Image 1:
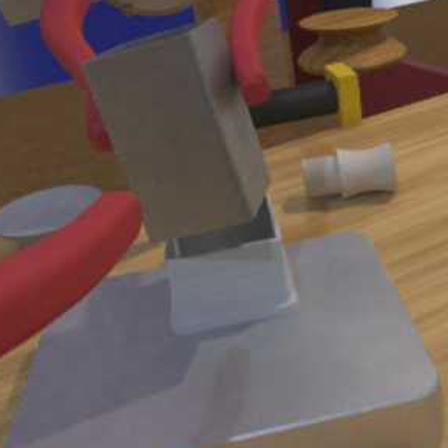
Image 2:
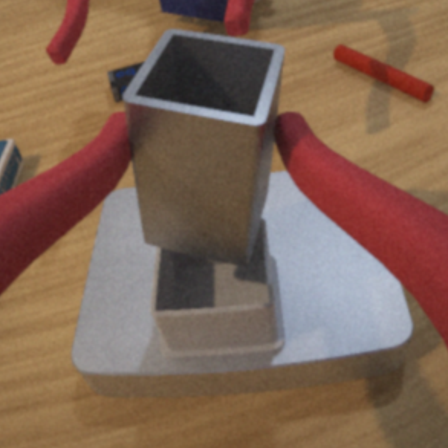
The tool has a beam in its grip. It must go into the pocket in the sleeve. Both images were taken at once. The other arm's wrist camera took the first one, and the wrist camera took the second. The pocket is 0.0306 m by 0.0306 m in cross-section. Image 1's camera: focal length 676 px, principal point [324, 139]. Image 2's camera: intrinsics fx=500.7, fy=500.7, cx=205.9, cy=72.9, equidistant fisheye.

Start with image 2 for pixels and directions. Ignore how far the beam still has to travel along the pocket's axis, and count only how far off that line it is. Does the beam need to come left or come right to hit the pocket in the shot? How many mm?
Left, 2.4 mm

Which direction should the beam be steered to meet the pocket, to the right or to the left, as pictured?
It should be steered to the left.

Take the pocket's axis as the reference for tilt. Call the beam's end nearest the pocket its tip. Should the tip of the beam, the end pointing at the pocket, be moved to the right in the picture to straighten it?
Yes

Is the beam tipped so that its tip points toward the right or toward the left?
Its tip points toward the left.

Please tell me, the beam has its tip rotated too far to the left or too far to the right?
Too far to the left.

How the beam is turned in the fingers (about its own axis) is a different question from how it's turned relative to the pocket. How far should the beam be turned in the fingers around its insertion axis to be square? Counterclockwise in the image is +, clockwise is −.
16°

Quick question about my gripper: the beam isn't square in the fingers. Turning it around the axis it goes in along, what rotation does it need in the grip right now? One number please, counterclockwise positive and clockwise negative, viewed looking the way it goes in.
16°

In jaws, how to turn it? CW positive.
-16°

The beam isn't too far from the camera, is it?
Yes, it is.

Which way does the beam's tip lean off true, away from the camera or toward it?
Away

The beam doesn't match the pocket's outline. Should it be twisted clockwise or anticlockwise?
anticlockwise

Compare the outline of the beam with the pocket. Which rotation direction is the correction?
Counterclockwise

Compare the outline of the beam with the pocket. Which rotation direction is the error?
Clockwise
